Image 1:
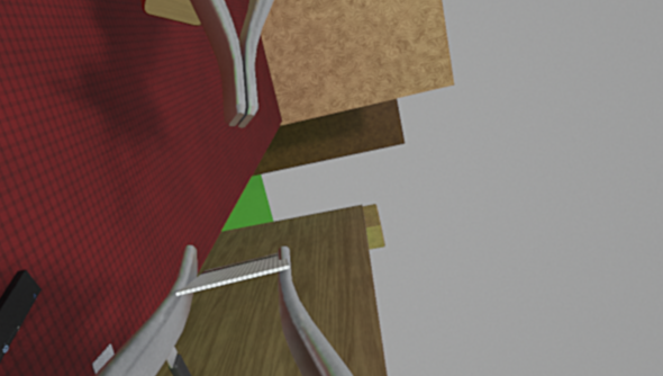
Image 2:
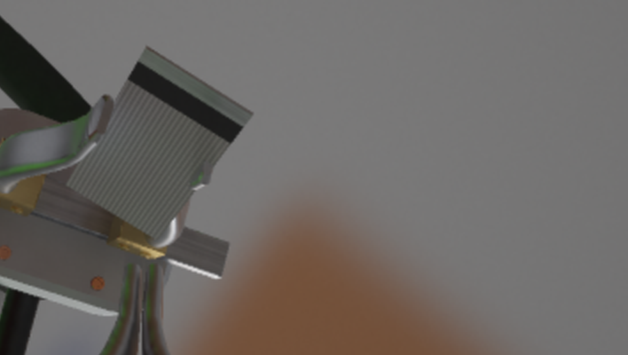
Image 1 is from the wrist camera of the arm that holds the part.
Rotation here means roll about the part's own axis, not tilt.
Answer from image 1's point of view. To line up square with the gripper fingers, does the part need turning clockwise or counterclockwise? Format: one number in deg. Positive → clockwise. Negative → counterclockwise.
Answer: 14.2
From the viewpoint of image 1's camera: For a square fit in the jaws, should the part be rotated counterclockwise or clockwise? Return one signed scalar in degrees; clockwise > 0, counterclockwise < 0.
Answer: 14.2
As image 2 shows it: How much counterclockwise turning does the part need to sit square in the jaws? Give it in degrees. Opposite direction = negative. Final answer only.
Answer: 14.2
